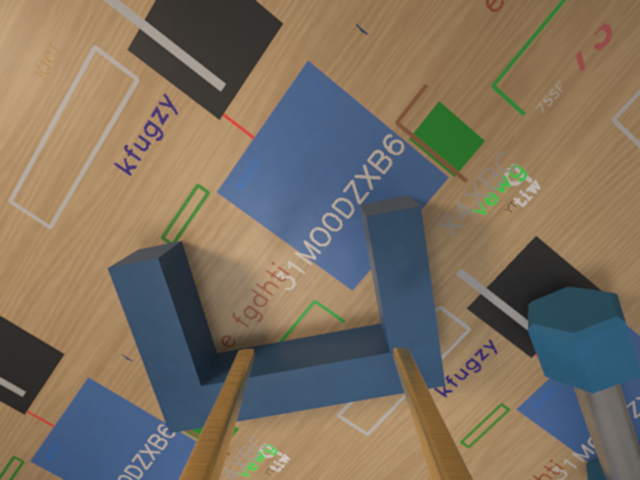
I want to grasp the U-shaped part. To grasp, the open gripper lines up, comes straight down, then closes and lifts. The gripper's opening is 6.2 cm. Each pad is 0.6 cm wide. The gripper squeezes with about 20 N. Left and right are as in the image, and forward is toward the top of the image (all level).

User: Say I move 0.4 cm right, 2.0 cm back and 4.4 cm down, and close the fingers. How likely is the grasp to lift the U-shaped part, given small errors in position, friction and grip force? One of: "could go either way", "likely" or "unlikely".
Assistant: unlikely
